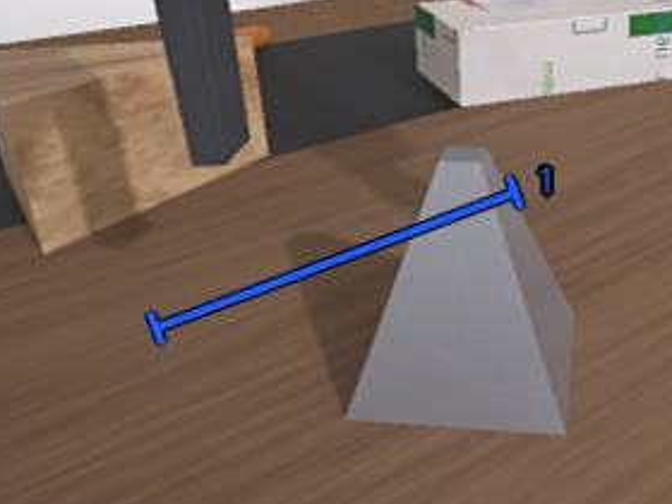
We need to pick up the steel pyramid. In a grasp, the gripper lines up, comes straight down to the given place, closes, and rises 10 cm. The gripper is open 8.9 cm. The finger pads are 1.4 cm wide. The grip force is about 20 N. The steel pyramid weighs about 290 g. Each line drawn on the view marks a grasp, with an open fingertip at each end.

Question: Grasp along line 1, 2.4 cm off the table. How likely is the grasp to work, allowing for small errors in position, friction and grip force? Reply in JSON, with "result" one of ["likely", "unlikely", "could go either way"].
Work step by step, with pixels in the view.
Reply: Open fingertips: (156, 328) and (515, 192)
Way in: clear.
The fingers overlap it by 1.0 cm from their tips.
They meet a corner or a slope.
That's too steep for friction to hold.
Answer: {"result": "unlikely"}
